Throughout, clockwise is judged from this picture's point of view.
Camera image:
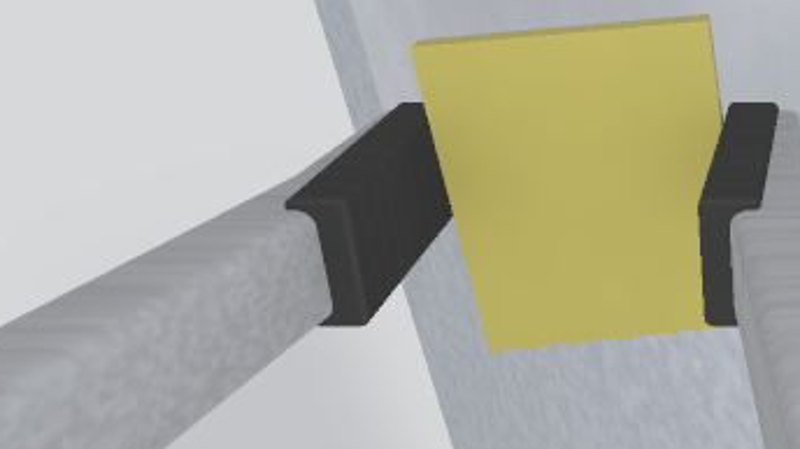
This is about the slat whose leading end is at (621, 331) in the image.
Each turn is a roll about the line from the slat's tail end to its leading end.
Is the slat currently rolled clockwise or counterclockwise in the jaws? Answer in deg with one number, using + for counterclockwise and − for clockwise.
4
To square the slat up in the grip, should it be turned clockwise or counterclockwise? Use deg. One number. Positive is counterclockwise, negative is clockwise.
-4
